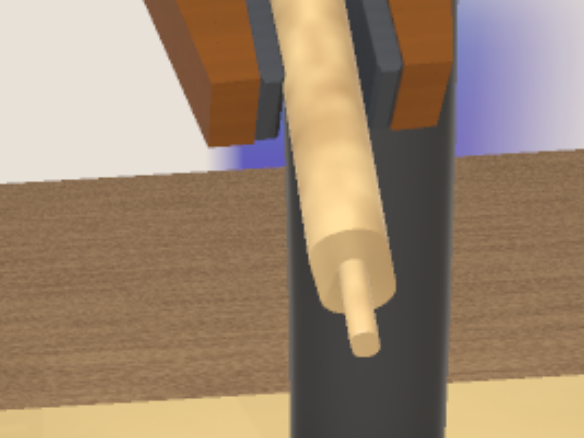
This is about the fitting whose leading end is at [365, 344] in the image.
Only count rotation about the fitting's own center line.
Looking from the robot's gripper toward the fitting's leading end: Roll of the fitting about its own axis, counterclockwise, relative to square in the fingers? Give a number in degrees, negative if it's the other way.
-15
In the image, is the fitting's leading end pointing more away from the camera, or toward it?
Toward
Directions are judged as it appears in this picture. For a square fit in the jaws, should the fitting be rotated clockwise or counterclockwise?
Clockwise
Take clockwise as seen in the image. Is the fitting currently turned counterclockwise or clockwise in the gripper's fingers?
Counterclockwise
